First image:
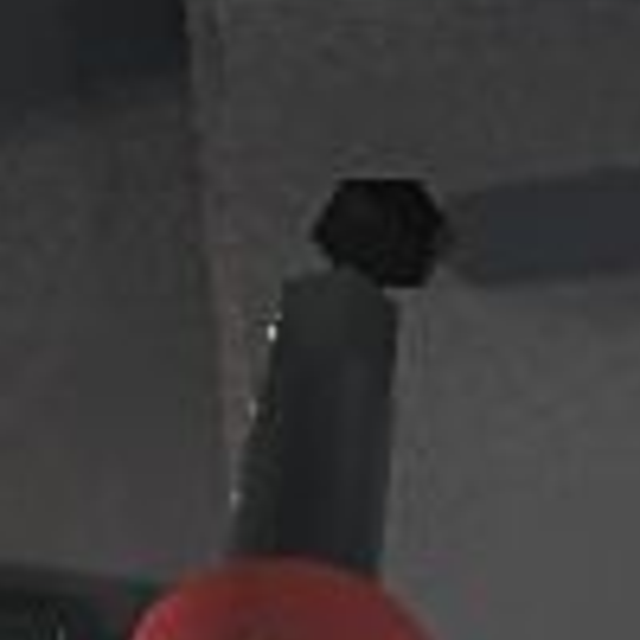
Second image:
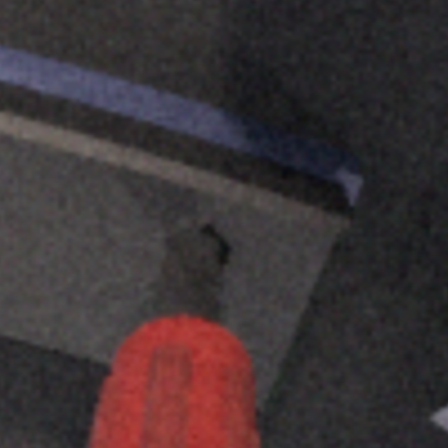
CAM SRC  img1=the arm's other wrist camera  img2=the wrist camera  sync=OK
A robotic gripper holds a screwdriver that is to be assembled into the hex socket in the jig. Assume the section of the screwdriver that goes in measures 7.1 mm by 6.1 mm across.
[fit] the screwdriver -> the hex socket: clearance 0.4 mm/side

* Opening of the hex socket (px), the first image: (383, 234)
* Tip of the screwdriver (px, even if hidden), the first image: (336, 317)
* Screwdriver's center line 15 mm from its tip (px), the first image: (316, 462)
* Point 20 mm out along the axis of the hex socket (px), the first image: (363, 416)
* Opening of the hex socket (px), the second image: (200, 252)
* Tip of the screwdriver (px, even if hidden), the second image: (191, 252)
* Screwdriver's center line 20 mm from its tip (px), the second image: (186, 322)
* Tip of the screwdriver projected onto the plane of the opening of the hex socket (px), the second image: (193, 232)
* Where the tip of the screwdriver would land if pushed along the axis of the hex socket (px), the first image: (343, 260)
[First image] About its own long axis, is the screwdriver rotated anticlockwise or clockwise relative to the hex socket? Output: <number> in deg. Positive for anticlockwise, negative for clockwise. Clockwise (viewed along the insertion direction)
17
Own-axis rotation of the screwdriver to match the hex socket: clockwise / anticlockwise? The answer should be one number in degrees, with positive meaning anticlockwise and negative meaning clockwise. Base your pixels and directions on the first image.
-17
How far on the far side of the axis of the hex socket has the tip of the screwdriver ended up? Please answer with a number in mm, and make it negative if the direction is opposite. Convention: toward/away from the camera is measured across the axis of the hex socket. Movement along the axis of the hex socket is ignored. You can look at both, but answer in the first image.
2
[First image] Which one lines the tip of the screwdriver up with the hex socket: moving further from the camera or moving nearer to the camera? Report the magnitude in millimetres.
Nearer, 2 mm
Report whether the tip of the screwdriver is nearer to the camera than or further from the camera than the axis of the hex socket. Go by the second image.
Nearer
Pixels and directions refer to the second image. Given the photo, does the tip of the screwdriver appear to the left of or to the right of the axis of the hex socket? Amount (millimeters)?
Left, 1 mm
